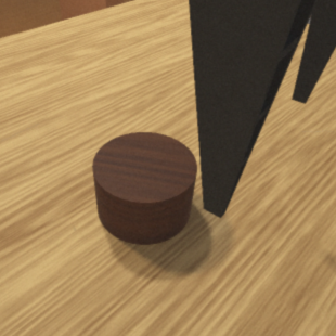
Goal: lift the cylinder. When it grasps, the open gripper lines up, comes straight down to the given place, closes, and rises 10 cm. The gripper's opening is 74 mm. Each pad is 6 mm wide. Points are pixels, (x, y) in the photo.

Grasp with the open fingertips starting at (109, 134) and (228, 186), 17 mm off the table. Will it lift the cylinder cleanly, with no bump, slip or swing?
No.
